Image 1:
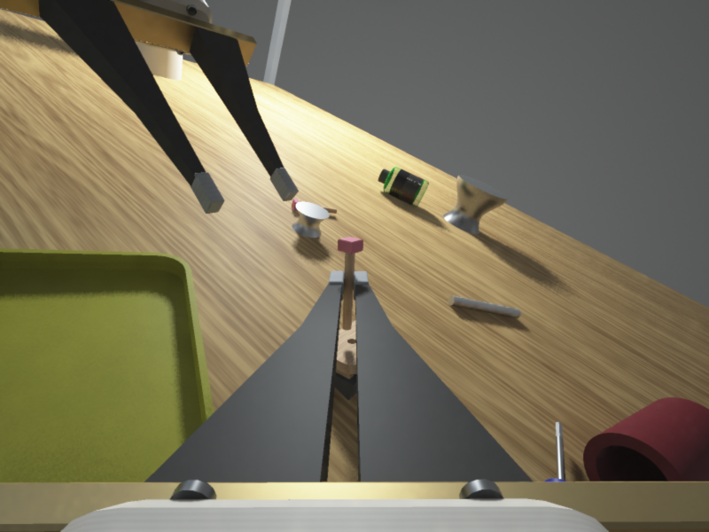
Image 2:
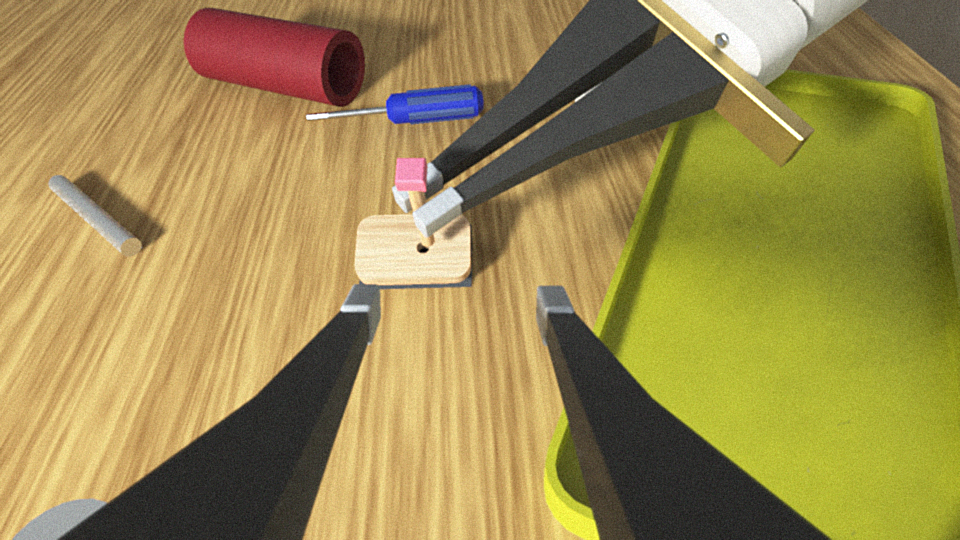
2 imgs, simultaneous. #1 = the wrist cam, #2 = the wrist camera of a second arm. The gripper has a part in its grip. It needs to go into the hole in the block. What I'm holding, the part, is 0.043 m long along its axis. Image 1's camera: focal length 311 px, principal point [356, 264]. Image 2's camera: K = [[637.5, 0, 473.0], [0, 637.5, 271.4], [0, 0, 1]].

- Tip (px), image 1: [346, 327]
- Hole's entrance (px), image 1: [352, 341]
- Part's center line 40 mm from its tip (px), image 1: [350, 245]
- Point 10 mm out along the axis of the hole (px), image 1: [353, 322]
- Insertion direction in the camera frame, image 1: [-0.05, 0.95, 0.31]
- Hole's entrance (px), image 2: [422, 247]
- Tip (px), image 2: [428, 240]
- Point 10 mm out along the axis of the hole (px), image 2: [419, 234]
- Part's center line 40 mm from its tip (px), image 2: [411, 175]
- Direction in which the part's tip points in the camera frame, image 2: [0.05, 0.41, 0.91]
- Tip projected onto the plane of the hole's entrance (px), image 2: [430, 251]
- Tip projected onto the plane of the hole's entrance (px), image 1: [346, 342]

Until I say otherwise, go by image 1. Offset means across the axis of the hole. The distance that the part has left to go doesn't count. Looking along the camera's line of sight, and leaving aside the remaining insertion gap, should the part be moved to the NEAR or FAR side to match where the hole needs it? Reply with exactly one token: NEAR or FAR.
FAR

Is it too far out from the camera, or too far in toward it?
Too far in toward the camera, 1 mm.

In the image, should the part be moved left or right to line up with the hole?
Right

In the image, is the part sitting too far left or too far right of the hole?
Left

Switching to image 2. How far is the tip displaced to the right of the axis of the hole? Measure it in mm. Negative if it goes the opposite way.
2
